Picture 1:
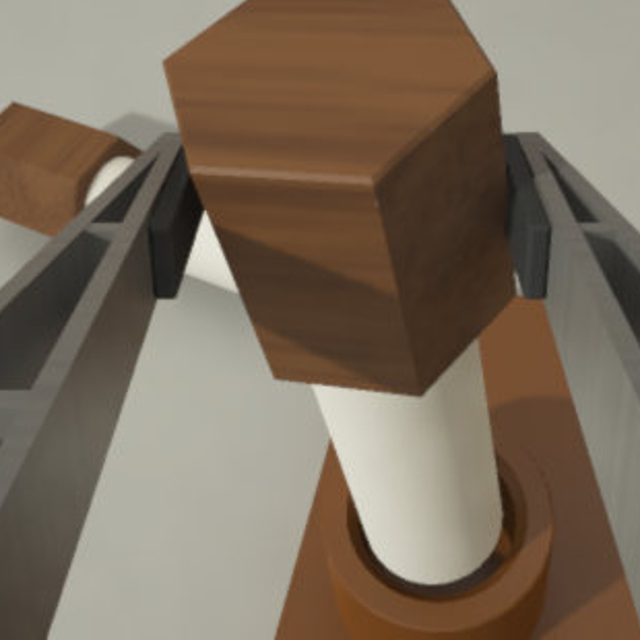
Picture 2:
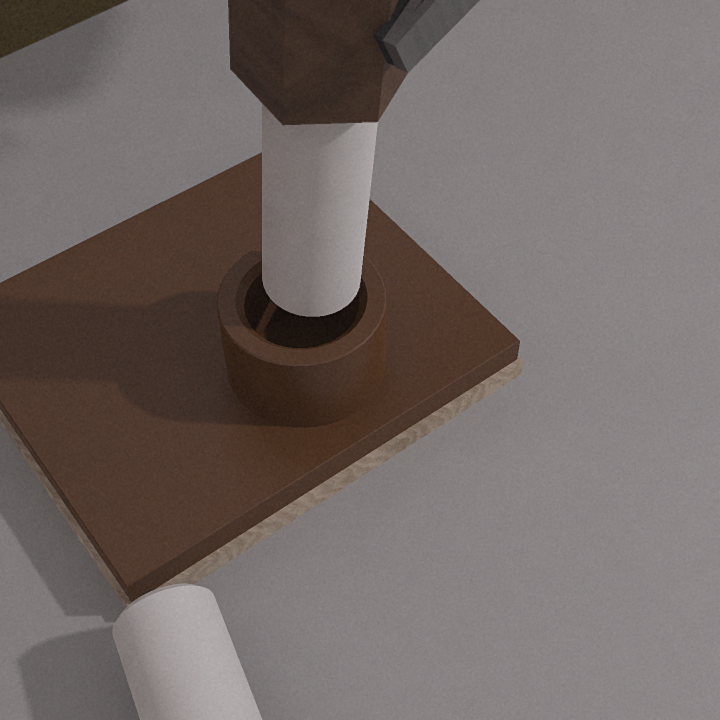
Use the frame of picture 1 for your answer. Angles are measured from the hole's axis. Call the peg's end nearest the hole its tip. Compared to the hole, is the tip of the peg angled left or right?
Right.
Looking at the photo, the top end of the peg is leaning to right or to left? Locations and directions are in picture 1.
left
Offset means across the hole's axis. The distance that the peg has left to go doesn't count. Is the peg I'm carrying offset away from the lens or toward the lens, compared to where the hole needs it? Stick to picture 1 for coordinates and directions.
It's offset toward the lens.
